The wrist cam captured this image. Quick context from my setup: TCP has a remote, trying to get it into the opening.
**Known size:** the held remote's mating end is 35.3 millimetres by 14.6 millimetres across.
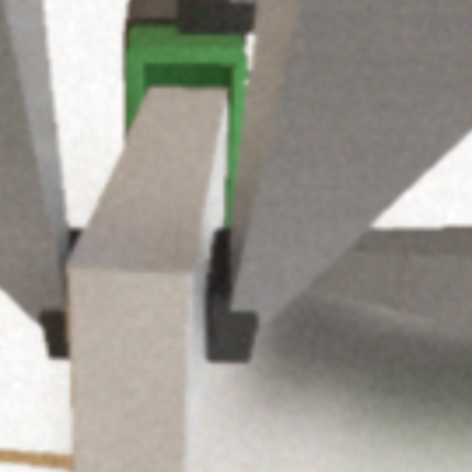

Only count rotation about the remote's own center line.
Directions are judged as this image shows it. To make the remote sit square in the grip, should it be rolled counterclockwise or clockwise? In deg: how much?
0°
